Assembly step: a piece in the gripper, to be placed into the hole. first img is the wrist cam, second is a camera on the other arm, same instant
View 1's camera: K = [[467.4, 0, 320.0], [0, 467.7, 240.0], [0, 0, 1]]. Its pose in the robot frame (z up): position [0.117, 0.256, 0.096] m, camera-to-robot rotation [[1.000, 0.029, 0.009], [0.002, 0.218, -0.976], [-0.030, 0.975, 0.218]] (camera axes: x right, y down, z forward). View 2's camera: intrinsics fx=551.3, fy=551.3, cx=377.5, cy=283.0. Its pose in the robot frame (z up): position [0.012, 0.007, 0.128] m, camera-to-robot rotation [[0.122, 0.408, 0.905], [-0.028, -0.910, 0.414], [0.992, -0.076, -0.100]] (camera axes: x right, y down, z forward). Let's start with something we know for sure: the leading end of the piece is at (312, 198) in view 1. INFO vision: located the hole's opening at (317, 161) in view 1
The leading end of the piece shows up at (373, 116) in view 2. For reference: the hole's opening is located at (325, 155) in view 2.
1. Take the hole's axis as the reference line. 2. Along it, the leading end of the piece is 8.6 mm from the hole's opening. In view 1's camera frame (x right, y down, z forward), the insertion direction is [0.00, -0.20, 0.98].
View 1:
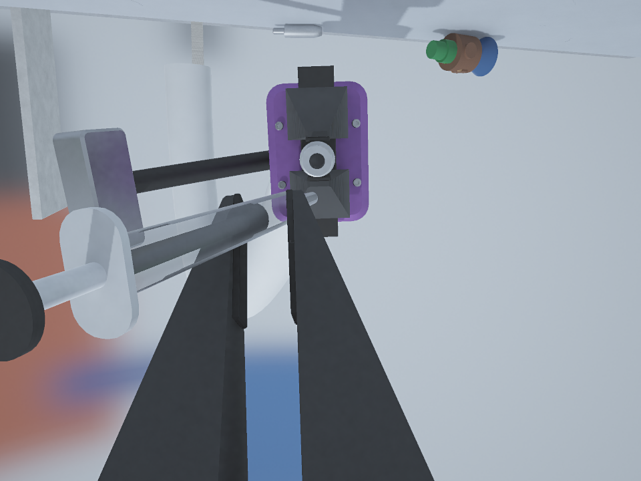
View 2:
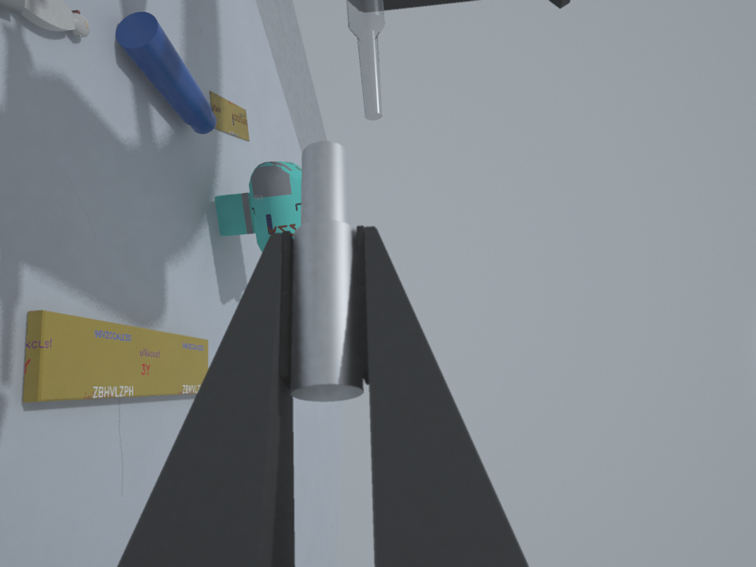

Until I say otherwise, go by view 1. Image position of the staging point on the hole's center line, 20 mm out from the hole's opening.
(316, 163)
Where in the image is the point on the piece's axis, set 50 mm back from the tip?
(252, 219)
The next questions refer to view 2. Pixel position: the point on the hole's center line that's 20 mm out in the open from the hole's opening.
(324, 90)
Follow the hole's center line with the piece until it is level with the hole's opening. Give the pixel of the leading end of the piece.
(375, 145)
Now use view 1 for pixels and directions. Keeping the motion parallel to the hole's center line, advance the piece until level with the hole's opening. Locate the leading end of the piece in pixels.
(312, 195)
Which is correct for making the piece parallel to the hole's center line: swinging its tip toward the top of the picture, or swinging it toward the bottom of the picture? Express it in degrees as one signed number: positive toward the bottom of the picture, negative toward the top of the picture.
0
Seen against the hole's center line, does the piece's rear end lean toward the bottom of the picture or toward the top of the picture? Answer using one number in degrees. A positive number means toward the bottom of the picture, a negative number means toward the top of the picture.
0
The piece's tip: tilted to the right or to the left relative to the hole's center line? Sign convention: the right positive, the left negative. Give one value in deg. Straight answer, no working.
16
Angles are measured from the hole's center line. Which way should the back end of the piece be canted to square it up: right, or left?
It should be canted right.
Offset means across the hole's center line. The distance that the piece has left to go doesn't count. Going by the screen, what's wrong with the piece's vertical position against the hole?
It's low
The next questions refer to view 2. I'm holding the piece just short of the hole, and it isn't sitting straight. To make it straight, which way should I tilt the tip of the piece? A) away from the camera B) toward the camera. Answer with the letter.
B
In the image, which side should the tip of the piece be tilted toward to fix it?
Left
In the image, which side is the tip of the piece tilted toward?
Right
